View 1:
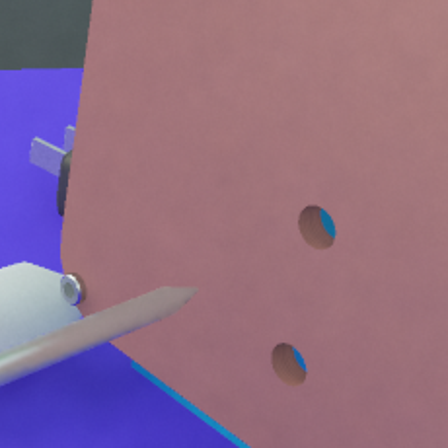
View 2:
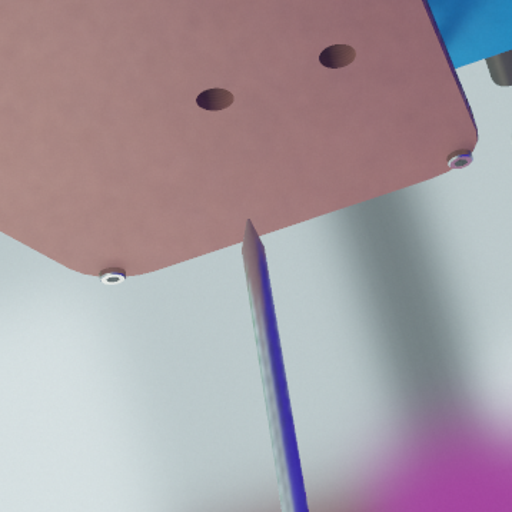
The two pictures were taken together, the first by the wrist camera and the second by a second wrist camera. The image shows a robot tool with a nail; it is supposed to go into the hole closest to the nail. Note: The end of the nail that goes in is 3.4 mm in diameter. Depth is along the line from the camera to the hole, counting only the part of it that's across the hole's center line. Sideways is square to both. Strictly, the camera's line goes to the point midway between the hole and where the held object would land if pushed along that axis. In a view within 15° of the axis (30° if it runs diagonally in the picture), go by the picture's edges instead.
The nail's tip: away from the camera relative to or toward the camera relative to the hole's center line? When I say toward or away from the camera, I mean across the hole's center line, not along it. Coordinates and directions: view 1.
away
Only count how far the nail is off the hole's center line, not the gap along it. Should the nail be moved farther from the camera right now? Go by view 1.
No
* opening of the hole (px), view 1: (316, 227)
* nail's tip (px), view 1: (196, 289)
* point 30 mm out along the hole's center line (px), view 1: (159, 288)
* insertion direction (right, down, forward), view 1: [0.76, -0.10, 0.64]
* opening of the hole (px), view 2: (215, 99)
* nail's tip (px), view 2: (248, 219)
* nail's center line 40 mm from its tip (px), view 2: (291, 484)
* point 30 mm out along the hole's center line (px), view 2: (240, 265)
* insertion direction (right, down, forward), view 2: [-0.24, -0.88, 0.41]
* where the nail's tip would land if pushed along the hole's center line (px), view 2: (228, 95)
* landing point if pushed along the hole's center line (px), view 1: (313, 242)
